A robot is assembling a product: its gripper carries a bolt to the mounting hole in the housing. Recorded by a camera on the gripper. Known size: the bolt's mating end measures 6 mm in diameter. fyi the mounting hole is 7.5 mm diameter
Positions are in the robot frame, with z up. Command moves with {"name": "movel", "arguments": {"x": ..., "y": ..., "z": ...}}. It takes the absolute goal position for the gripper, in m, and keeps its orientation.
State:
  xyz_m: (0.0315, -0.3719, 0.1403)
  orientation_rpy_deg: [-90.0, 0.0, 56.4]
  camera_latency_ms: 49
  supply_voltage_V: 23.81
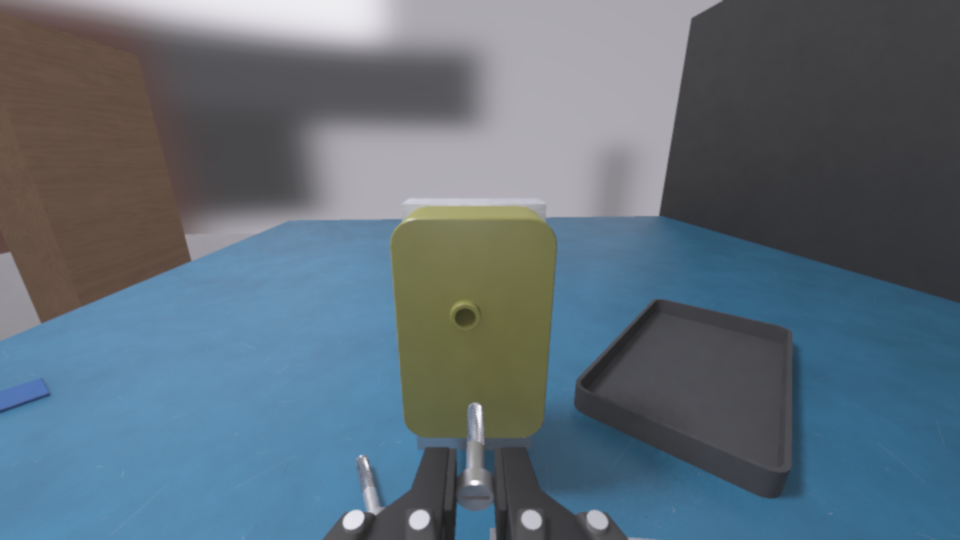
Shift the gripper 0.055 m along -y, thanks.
{"name": "movel", "arguments": {"x": 0.0315, "y": -0.4269, "z": 0.1403}}
